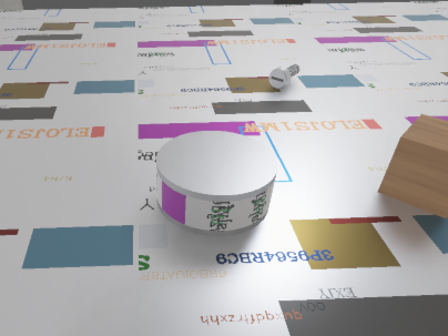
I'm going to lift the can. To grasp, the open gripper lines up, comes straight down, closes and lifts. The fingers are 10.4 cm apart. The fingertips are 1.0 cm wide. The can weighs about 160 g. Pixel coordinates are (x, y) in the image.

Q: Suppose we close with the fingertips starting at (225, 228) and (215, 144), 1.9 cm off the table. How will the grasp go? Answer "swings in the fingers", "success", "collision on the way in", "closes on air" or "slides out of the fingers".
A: success
